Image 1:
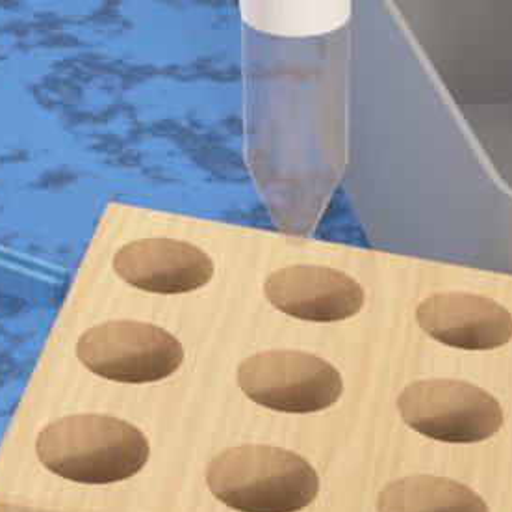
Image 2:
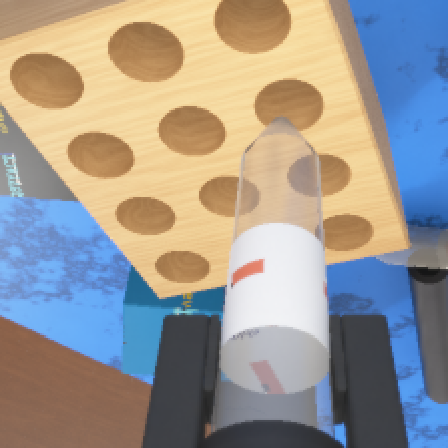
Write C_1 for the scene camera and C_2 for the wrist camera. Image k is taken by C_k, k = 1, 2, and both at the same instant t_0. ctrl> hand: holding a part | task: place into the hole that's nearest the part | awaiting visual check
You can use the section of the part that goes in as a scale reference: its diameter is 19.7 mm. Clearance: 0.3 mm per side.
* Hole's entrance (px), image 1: [314, 292]
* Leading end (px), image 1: [296, 240]
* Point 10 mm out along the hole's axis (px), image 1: [320, 250]
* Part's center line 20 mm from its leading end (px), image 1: [296, 148]
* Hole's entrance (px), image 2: [289, 106]
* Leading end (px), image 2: [281, 123]
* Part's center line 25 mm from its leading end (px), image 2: [279, 185]
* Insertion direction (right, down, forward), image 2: [0.00, -0.63, 0.78]
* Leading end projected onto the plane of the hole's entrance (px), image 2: [281, 95]
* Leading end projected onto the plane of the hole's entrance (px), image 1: [290, 290]
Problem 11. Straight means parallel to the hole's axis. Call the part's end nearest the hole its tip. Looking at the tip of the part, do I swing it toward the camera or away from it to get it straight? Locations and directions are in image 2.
Toward
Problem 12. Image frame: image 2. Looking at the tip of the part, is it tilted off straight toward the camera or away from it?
Away
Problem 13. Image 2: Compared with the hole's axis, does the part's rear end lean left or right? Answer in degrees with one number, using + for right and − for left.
-1.4
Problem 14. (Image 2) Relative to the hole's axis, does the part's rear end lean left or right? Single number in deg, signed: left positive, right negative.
1.4
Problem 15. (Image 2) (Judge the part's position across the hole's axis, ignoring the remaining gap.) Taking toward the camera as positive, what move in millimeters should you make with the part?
-4 mm
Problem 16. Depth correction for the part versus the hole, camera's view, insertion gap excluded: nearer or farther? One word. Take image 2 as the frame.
farther
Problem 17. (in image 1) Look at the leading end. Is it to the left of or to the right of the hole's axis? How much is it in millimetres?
5 mm left
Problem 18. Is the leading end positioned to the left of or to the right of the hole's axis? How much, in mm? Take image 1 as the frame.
5 mm left
